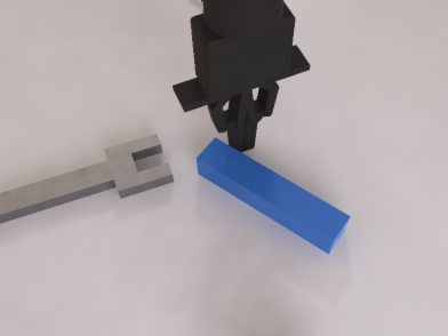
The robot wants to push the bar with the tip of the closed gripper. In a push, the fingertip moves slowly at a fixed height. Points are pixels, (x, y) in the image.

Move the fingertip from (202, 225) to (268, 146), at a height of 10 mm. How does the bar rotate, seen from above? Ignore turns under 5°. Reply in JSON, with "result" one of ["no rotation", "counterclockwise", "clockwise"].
{"result": "clockwise"}
